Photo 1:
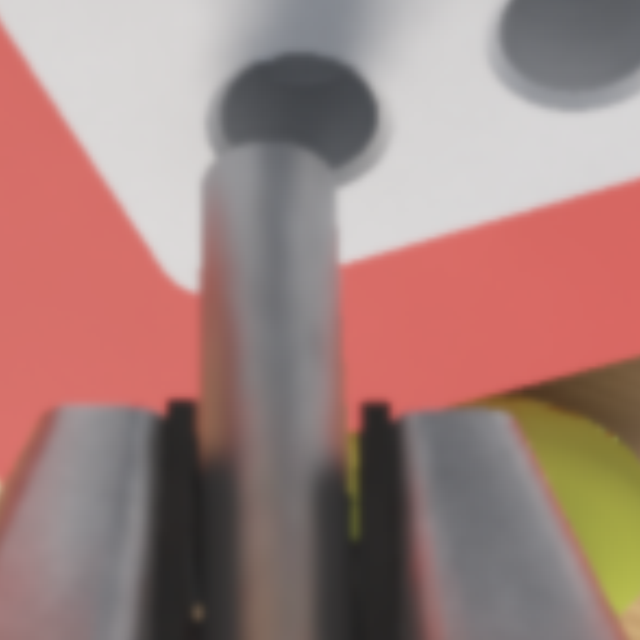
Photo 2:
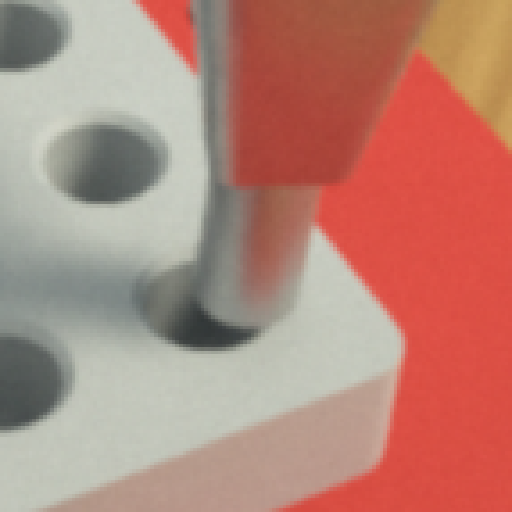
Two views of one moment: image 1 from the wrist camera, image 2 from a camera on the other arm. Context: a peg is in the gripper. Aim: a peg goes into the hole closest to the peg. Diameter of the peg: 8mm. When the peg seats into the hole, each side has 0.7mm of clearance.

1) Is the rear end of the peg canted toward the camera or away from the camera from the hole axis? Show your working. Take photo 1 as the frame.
Tip at (268,191)
30 mm back along its center line: (277,627)
If it were straight, that would be at (260,608)
The difference has a component of 19.4 px away from the camera
At about 11.79 px/mm, that's 19.4 / 11.79 = 1.6 mm
Its rear end leans asin(1.6 / 30) = 3° that way, so its tip points toward the camera
So: Away
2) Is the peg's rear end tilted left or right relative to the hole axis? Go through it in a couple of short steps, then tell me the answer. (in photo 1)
Tip at (268,191)
30 mm back along its center line: (277,627)
If it were straight, that would be at (260,608)
The difference has a component of 17.3 px right
At about 20.38 px/mm, that's 17.3 / 20.38 = 0.8 mm
Its rear end leans asin(0.8 / 30) = 2° that way, so its tip points left
So: Right
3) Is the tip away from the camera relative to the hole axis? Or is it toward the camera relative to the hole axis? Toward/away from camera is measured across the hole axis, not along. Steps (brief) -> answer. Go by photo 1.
Photo 1: tip at (268,191), hole at (299,126)
Photo 2: tip at (245,288), hole at (206,297)
Let g be the gap along the axis, d the offset away from photo 1's camera, and s the offset to the right in photo 1
s ≈ -1.8 mm
In photo 1 it looks 3.7 mm out along the axis: 0.65 g + 0.76 d + 0.01 s = 3.7
In photo 2 it looks 2.9 mm across the axis (right is positive): 0.99 d - 0.16 s = 2.9
Solving: g = 2.6 mm, d = 2.6 mm
So: Away
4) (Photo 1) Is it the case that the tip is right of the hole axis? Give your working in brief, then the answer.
Tip at (268,191), hole at (299,126)
Gap along the axis ≈ 2.7 mm
Pushed straight in, it lands at (268,159)
Its miss has a component of 30.3 px left
Scale that way ≈ 17.12 px/mm
Offset = 30.3 / 17.12 = 1.8 mm
So: No
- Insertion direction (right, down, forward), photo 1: [0.01, -0.77, 0.64]
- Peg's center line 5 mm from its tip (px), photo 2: (254,238)
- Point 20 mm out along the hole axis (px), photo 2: (222,92)
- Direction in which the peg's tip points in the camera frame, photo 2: [-0.12, 0.65, 0.75]
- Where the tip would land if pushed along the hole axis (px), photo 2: (243,314)
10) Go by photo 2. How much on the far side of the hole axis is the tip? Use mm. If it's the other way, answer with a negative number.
-1.3
